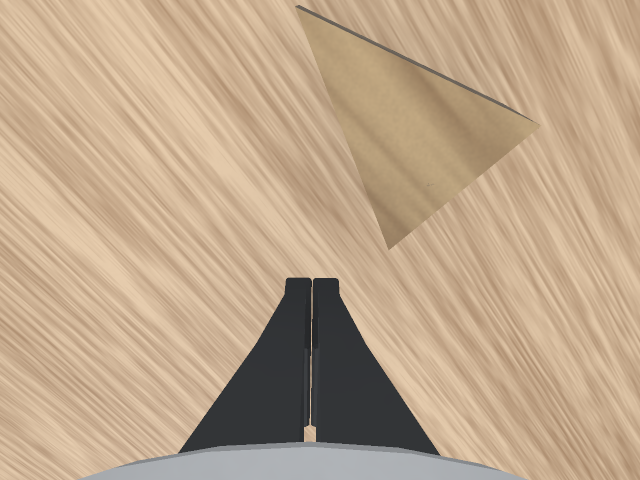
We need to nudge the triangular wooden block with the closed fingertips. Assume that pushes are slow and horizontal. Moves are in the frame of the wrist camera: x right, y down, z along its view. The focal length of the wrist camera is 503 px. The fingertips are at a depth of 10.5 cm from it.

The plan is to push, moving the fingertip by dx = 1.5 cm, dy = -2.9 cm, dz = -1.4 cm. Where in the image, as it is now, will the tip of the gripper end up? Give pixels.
(392, 164)

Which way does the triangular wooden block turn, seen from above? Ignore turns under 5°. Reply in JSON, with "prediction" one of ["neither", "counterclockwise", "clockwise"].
{"prediction": "counterclockwise"}

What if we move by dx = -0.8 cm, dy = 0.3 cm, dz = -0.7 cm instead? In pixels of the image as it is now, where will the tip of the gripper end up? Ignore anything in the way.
(269, 337)
